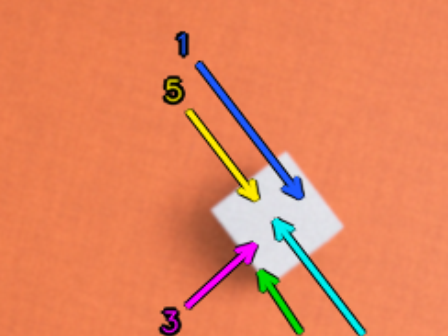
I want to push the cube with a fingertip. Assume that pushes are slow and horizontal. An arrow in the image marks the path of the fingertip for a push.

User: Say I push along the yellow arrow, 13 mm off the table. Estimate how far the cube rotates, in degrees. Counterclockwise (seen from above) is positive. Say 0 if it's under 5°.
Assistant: 0
